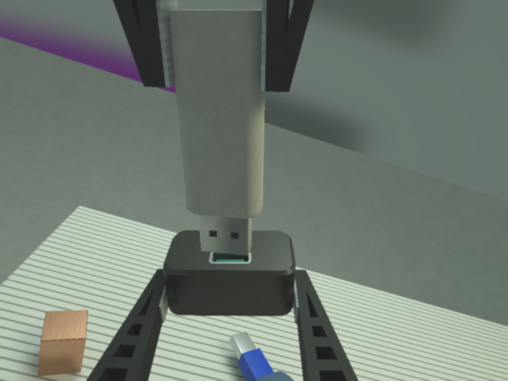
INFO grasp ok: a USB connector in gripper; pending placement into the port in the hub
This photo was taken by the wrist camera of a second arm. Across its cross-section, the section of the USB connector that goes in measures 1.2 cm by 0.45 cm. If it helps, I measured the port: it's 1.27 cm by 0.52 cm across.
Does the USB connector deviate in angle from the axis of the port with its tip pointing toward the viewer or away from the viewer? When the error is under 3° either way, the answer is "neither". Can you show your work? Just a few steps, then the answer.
If it were straight, the USB connector would be seen about 53° from end-on
It's seen about 53° from end-on
Its tail end leans 53 - 53 = 0°
Final answer: neither

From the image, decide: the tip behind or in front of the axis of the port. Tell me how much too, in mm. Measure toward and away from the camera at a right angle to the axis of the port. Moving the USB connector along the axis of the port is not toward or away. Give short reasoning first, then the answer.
Tip at [226, 248], port at [230, 257]
Gap along the axis ≈ 23.4 mm
Pushed straight in, it lands at [229, 316]
Its miss has a component of 58.2 px toward the viewer
Scale that way ≈ 2.21 px/mm
Offset = 58.2 / 2.21 = 26.3 mm
Final answer: in front, 26.3 mm

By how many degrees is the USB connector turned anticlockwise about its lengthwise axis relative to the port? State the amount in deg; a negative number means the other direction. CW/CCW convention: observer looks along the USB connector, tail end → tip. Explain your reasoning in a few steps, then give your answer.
Across its tip, its midline runs from [203, 246] to [250, 250]
Matched to the port, that would run from [202, 248] to [250, 248]
So it's rolled about 8° clockwise
Final answer: -8

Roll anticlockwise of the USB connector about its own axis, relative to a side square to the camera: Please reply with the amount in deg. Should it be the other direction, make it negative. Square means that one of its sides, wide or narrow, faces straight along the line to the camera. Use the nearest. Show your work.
Across its tip, its midline runs from [203, 246] to [250, 250]
Square to the camera, that would run from [202, 249] to [250, 247]
So it's rolled about 13° clockwise
Final answer: -13

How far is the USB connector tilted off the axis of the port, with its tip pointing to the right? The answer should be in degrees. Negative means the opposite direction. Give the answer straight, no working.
0
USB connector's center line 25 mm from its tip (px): [223, 155]
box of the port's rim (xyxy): [211, 252, 248, 262]
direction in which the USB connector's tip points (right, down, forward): [0.00, 0.89, 0.46]
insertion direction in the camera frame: [0.00, 0.89, 0.46]
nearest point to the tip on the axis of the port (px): [228, 198]
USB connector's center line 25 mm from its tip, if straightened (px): [223, 155]
